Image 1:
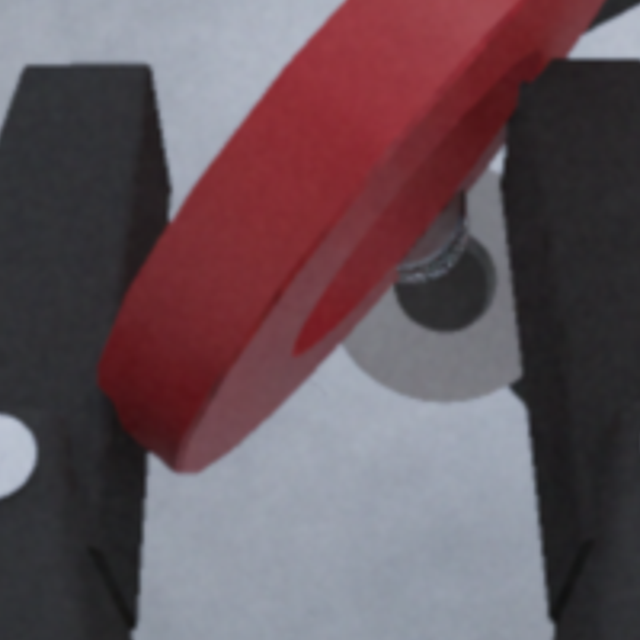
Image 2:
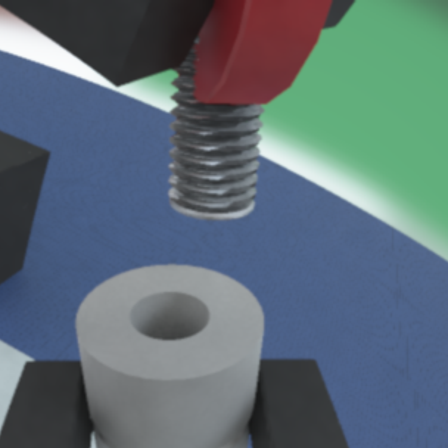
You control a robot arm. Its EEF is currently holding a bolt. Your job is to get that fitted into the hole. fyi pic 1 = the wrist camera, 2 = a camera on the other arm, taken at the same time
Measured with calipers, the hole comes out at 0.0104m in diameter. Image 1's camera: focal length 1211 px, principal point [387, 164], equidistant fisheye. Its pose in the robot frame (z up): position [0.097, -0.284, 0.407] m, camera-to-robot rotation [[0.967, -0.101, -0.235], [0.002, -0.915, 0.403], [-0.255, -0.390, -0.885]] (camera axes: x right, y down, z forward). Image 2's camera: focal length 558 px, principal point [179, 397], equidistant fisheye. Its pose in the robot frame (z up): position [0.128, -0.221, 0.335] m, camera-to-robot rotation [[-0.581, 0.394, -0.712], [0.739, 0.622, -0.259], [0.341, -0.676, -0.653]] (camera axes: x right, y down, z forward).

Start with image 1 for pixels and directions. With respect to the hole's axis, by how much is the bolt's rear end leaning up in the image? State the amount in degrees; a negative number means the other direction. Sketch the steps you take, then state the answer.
Tip at [412, 227]
50 mm back along its center line: [351, 124]
If it were straight, that would be at [420, 106]
The difference has a component of 17.5 px down in the image
At about 21.31 px/mm, that's 17.5 / 21.31 = 0.8 mm
Its rear end leans asin(0.8 / 50) = 1° that way, so its tip points up in the image
Answer: -1
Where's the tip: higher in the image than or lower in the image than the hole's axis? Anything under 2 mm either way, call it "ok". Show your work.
Tip at [412, 227], hole at [445, 280]
Gap along the axis ≈ 15.7 mm
Pushed straight in, it lands at [411, 244]
Its miss has a component of 35.8 px up in the image
Scale that way ≈ 10.04 px/mm
Offset = 35.8 / 10.04 = 3.6 mm
Answer: Higher
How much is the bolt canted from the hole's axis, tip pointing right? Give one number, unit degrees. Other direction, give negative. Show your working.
Tip at [412, 227]
50 mm back along its center line: [351, 124]
If it were straight, that would be at [420, 106]
The difference has a component of 68.5 px left
At about 21.65 px/mm, that's 68.5 / 21.65 = 3.2 mm
Its rear end leans asin(3.2 / 50) = 4° that way, so its tip points right
Answer: 4
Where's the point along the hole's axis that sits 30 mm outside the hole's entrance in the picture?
[458, 253]
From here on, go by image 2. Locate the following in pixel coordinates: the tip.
[211, 204]
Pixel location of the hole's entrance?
[169, 314]
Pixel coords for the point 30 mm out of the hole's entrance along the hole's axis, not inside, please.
[166, 82]
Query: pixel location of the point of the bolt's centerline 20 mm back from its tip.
[221, 28]
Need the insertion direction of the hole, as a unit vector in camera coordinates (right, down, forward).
[0.00, 0.70, 0.72]
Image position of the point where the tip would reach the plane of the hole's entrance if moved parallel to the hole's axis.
[207, 313]
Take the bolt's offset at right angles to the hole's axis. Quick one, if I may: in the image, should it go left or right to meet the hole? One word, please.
left
